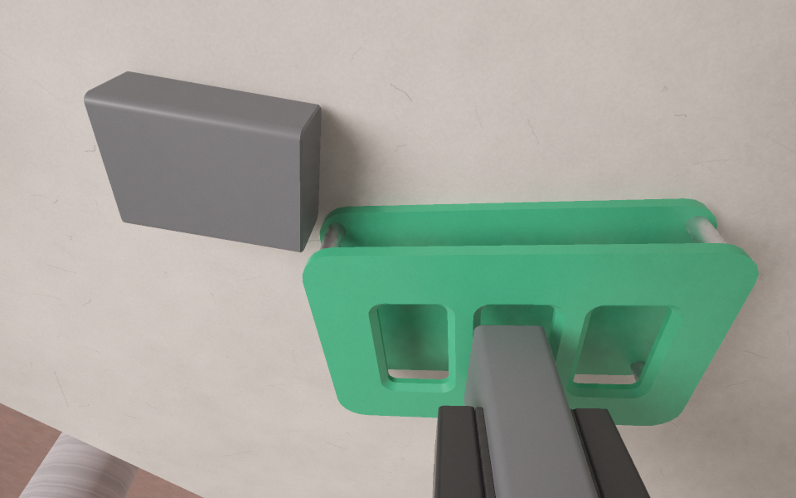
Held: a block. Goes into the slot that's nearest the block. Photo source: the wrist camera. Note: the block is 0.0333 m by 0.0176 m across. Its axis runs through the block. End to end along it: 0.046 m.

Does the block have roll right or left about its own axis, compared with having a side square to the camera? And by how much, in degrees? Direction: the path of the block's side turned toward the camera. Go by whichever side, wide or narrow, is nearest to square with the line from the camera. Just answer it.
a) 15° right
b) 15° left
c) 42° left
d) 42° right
a

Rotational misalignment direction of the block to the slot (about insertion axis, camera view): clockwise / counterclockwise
clockwise

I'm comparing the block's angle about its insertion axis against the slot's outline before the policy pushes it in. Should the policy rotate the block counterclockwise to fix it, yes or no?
Yes.

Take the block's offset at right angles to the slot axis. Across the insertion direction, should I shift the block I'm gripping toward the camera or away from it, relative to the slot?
I should shift it toward the camera.

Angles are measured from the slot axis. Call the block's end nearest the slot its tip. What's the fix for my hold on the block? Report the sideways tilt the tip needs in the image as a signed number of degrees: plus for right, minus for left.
4°

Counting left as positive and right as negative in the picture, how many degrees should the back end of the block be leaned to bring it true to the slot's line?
4°

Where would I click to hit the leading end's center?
(500, 365)

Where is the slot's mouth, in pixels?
(514, 354)

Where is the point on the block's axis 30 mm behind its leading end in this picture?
(523, 480)

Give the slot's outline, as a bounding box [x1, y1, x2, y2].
[477, 309, 558, 391]

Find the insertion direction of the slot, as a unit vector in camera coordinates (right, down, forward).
[0.09, -0.62, 0.78]

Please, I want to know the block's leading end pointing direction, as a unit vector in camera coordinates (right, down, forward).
[0.03, -0.62, 0.79]

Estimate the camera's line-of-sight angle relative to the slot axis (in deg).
52°

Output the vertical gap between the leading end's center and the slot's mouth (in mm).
2.9 mm

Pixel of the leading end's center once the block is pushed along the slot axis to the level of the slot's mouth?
(500, 357)

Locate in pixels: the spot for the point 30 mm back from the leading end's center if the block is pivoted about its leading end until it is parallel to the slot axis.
(513, 480)
